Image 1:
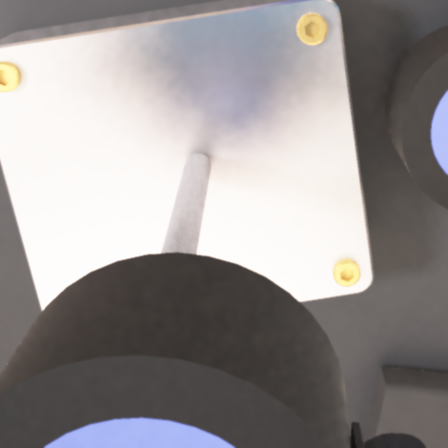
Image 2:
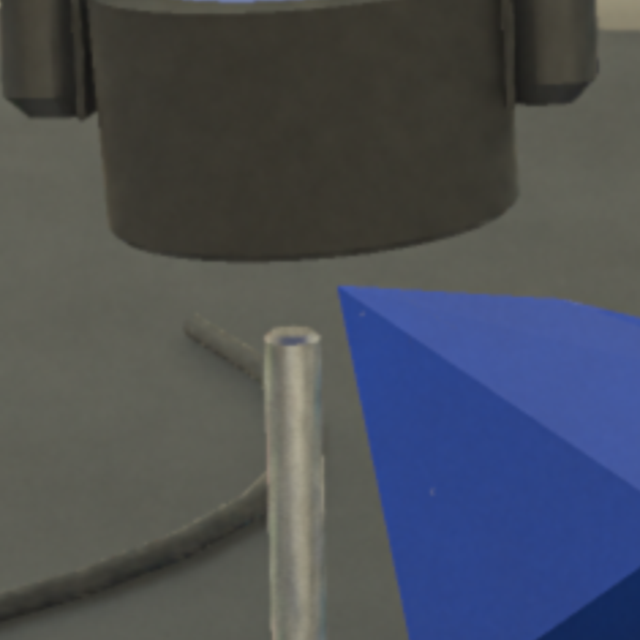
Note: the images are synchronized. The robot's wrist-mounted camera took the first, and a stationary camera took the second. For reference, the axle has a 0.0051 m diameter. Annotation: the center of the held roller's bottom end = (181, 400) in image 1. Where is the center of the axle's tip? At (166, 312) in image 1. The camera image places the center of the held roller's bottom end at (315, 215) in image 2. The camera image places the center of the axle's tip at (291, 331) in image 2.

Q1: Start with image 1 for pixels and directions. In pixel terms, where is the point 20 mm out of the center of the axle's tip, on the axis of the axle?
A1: (145, 408)

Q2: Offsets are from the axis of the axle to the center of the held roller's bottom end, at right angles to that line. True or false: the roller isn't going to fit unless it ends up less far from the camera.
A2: True

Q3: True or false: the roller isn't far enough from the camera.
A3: False

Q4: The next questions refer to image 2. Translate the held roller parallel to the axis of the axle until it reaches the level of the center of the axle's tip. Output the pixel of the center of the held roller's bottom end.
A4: (318, 344)

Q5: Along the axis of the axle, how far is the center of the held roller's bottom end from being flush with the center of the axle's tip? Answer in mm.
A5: 11.7 mm

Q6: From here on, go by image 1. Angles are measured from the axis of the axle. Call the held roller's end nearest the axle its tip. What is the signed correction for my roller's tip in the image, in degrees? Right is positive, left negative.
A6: -3°

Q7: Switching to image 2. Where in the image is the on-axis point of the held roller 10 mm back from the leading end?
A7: (306, 103)

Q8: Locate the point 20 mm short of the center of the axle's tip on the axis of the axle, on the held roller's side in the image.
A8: (286, 110)

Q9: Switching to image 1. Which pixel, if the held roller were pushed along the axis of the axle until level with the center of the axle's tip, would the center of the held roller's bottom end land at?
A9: (189, 346)

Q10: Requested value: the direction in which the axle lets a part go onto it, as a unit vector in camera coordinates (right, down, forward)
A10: [-0.06, -0.32, 0.95]

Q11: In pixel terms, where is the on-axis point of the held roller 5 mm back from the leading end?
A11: (174, 428)

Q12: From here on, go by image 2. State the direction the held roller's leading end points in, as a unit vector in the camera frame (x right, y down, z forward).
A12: [0.06, 0.97, 0.22]

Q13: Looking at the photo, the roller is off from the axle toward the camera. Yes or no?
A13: Yes

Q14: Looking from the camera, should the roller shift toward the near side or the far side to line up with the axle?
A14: Far side
